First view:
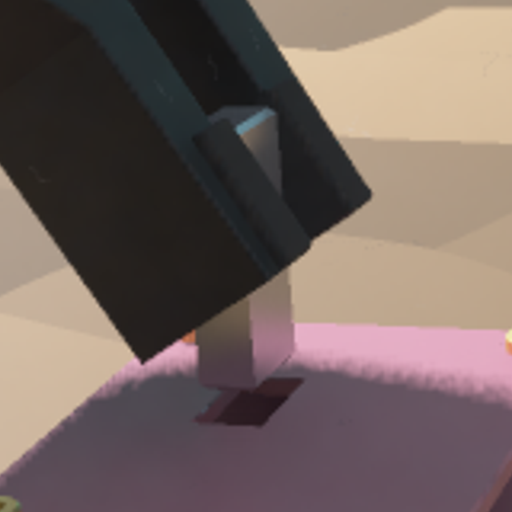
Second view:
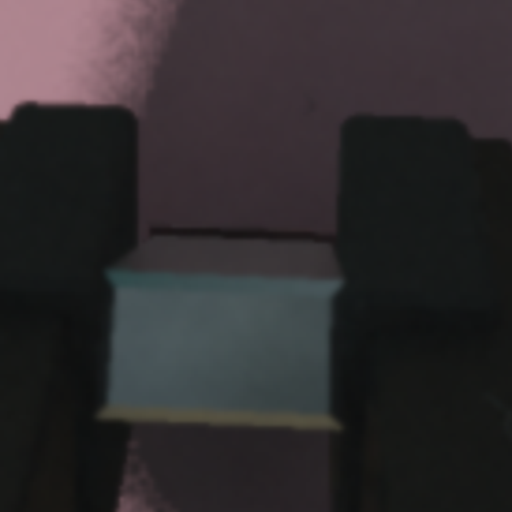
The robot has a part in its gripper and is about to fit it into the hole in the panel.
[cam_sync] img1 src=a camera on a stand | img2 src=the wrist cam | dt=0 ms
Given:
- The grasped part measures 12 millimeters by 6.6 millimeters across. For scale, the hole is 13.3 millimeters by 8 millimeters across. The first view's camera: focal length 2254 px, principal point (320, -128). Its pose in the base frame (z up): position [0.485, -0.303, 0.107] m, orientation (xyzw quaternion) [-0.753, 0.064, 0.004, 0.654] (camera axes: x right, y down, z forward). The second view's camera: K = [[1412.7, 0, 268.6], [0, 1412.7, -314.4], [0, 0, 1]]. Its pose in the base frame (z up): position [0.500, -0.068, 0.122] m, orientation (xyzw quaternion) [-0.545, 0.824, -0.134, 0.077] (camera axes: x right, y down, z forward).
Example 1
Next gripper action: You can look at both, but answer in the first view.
It's lined up and straight, so push it straight in.
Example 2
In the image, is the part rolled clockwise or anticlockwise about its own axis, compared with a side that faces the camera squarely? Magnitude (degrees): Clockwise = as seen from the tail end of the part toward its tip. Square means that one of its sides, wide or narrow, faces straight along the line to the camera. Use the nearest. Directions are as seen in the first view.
Clockwise, 24 degrees
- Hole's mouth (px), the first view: (249, 400)
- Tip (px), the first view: (249, 373)
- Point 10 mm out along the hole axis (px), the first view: (240, 313)
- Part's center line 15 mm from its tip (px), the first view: (237, 241)
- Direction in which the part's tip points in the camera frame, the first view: [0.08, 0.99, 0.11]
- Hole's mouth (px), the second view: (240, 290)
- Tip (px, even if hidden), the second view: (240, 290)
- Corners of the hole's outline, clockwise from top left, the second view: (149, 226), (336, 233), (333, 356), (141, 349)
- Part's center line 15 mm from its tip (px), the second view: (231, 316)
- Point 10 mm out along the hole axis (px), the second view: (240, 306)
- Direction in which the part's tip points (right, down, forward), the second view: [0.01, 0.31, 0.95]
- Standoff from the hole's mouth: 3 mm
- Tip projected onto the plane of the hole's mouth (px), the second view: (240, 286)
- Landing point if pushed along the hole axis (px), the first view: (251, 400)
